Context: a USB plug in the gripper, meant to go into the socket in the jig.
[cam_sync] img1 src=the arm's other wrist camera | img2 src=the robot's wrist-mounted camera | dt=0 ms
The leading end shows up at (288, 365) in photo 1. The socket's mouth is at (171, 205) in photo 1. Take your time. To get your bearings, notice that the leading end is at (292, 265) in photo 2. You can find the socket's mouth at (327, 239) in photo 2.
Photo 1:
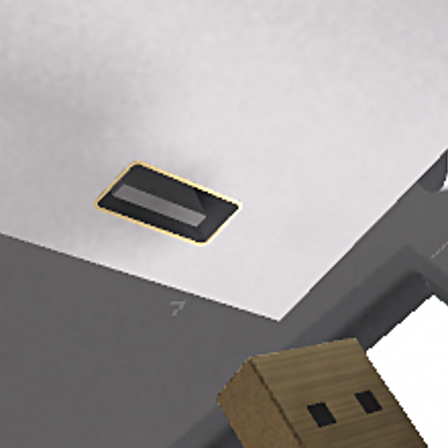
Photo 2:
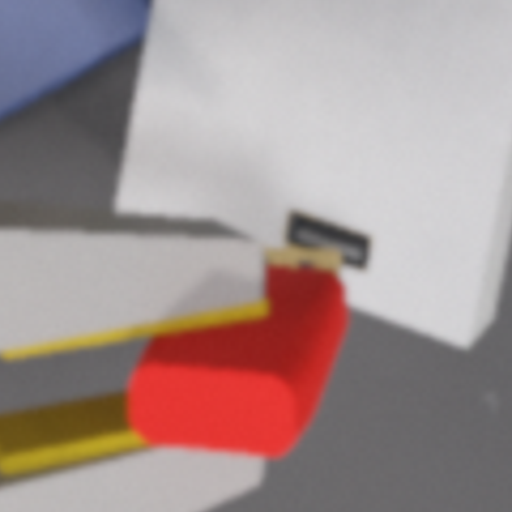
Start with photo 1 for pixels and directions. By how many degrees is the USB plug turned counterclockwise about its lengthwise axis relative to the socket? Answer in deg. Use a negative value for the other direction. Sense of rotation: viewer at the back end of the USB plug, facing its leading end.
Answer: 12
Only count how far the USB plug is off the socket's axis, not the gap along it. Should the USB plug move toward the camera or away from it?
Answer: toward
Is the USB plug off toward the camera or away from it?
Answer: away
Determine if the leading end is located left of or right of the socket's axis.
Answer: Right
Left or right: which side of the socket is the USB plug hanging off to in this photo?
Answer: right
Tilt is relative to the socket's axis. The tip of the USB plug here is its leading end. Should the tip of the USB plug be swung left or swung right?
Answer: It should be swung right.
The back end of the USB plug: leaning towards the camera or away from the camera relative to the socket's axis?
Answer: Away
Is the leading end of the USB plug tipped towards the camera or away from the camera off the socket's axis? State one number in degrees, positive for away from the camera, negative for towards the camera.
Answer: -11
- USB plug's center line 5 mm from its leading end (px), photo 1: (323, 420)
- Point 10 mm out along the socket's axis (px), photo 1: (210, 292)
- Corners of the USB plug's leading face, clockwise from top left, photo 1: (247, 355), (355, 335), (323, 373), (212, 398)
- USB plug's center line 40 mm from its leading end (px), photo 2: (214, 404)
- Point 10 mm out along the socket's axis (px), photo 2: (299, 257)
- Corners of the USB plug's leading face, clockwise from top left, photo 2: (245, 244), (340, 250), (341, 286), (246, 279)
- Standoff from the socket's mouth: 18.6 mm
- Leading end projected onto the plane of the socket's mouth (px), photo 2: (345, 231)
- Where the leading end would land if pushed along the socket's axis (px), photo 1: (206, 196)
